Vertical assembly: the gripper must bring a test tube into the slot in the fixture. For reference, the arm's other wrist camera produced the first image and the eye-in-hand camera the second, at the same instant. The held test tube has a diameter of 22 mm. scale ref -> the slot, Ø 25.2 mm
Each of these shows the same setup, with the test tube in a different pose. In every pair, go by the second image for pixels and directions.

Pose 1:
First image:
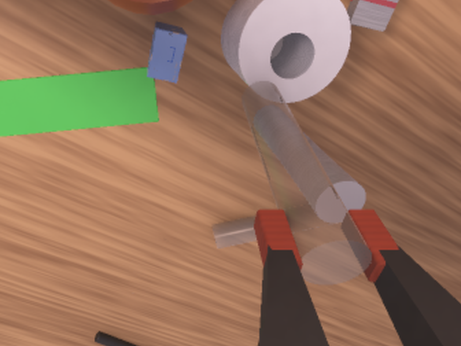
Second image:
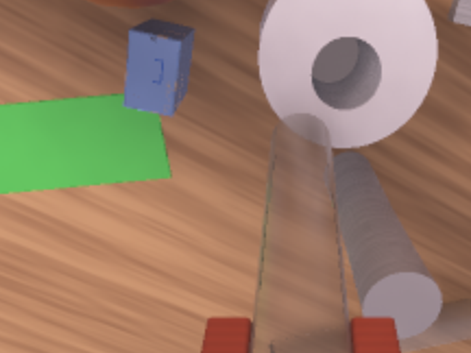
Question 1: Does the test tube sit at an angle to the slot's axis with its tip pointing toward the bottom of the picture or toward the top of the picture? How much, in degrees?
9° up
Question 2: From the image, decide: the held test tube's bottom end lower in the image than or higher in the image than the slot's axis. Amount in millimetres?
23 mm lower
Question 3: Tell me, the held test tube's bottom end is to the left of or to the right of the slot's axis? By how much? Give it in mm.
16 mm left
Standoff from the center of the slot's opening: 2 mm

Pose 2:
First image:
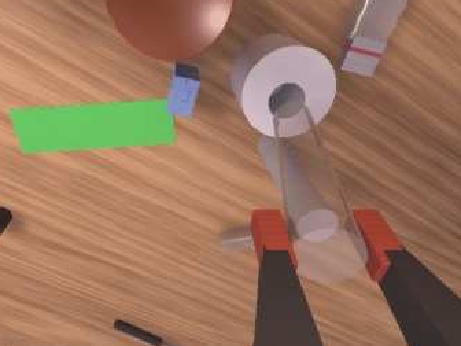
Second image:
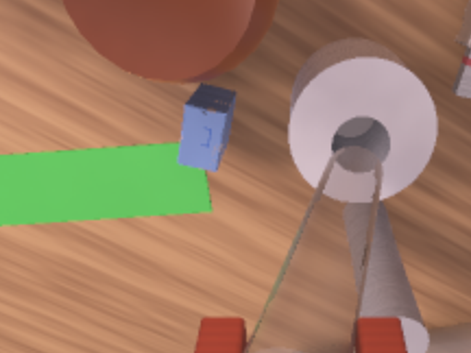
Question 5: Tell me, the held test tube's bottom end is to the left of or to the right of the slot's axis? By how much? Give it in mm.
6 mm left
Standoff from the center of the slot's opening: 30 mm

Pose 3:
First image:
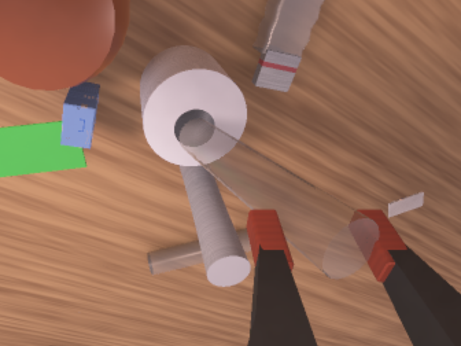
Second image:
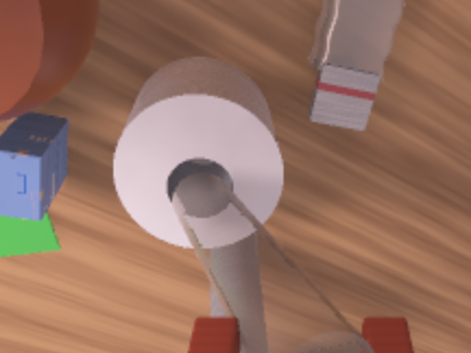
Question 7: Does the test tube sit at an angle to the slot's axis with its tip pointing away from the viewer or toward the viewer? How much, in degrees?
10° away
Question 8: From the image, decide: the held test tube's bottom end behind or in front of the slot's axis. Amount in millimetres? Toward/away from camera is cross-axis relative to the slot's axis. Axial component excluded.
3 mm behind
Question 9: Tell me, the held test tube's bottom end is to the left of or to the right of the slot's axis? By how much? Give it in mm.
1 mm right
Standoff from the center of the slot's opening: 3 mm

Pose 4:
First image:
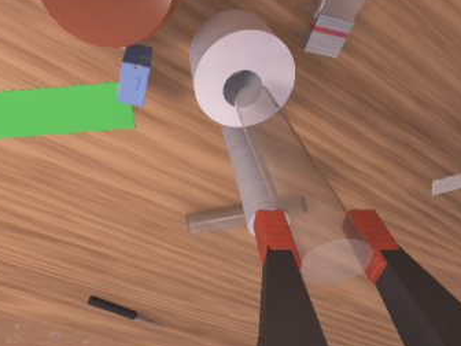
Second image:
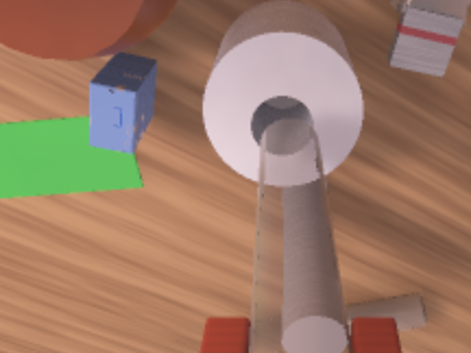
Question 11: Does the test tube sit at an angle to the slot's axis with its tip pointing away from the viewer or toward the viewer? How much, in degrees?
0°
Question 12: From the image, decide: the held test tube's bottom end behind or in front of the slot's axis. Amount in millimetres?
0 mm
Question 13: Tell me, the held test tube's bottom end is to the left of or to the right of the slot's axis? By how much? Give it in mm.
3 mm right
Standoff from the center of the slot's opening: 17 mm

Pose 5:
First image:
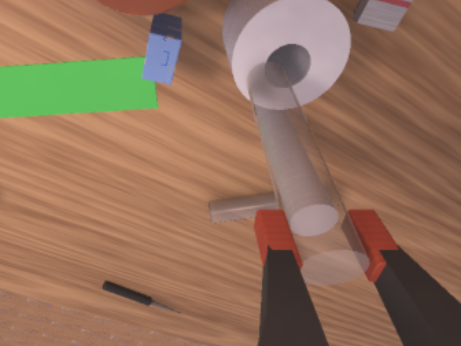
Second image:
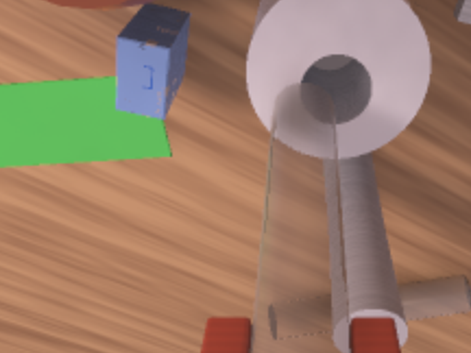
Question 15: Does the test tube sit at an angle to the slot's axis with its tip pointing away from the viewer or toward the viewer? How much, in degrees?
5° toward
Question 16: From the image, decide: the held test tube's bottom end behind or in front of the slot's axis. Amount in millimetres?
6 mm behind
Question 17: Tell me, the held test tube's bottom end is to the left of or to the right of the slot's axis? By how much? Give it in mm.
12 mm left
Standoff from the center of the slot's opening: 1 mm

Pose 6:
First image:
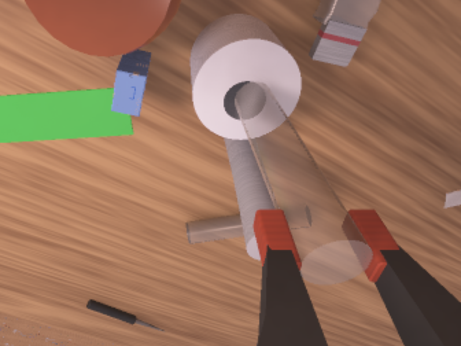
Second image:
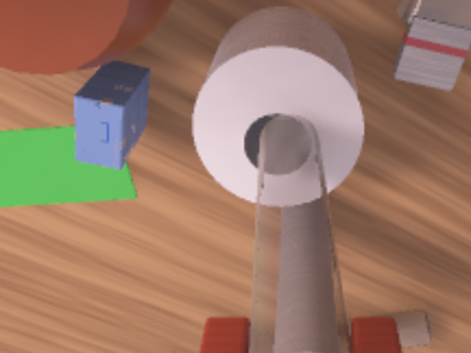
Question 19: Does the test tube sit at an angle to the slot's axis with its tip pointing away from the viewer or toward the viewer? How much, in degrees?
0°
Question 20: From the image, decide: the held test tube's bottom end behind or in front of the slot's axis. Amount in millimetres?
2 mm in front
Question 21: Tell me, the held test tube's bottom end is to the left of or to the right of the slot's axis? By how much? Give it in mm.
4 mm right
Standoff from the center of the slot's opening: 1 mm
